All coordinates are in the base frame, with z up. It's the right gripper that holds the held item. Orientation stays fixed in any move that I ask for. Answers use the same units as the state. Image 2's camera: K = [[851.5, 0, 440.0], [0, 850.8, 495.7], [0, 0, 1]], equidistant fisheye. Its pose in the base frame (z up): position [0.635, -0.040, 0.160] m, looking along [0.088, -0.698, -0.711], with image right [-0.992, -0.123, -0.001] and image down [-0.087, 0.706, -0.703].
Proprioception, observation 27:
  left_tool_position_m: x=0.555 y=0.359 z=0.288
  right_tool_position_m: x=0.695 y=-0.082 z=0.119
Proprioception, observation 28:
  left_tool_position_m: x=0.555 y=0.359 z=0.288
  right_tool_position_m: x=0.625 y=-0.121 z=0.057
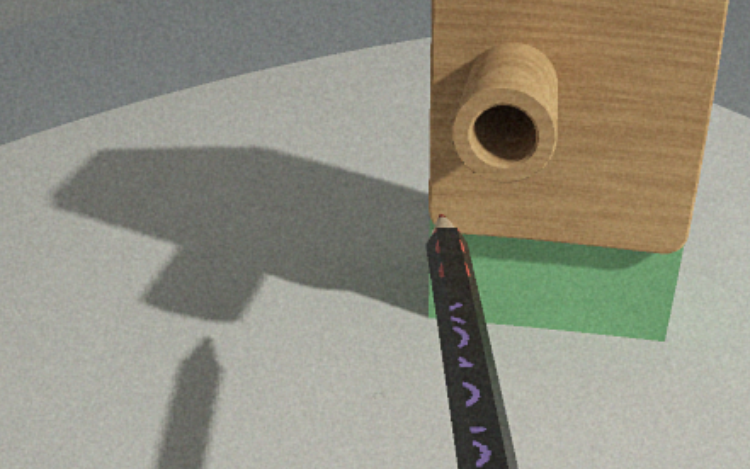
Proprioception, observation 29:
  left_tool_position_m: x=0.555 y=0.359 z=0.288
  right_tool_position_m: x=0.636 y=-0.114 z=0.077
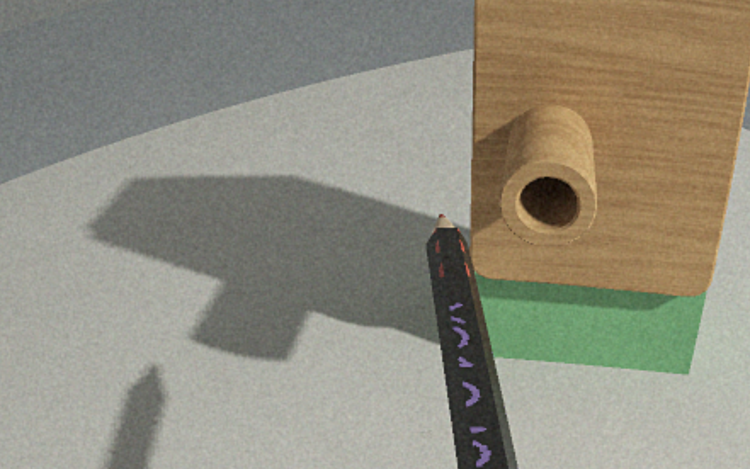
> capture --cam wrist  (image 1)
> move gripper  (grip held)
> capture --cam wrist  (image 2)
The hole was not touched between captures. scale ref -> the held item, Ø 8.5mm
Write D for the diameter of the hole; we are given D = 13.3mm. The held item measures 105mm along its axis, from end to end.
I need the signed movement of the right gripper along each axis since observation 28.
x=0.011 y=0.007 z=0.020

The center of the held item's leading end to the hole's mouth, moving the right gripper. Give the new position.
x=0.613 y=-0.124 z=0.077

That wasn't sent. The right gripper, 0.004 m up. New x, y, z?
x=0.636 y=-0.114 z=0.081
